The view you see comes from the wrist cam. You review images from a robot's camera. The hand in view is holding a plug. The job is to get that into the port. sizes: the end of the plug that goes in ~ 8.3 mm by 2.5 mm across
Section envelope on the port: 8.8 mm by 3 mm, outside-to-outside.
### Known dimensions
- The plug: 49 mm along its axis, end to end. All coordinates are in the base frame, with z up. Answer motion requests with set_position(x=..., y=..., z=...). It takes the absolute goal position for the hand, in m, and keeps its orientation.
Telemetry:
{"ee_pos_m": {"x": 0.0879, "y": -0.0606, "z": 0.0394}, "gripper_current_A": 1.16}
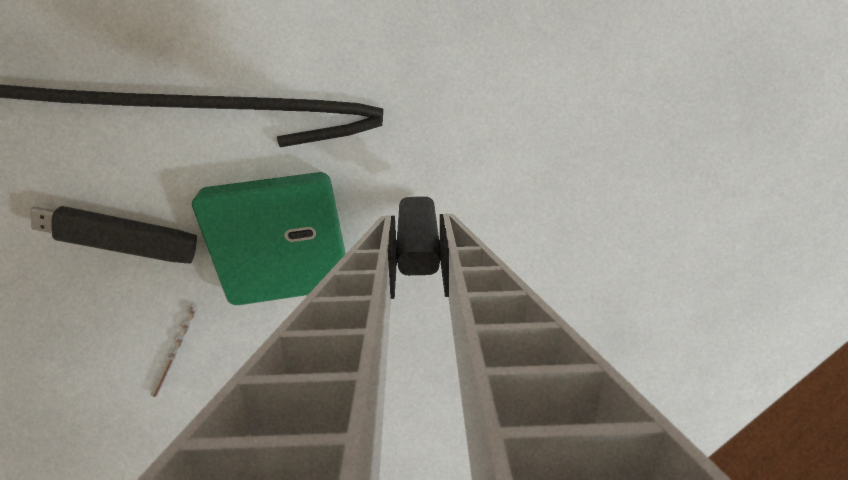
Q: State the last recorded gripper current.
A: 1.16 A
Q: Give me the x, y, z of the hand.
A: {"x": 0.0879, "y": -0.0606, "z": 0.0394}
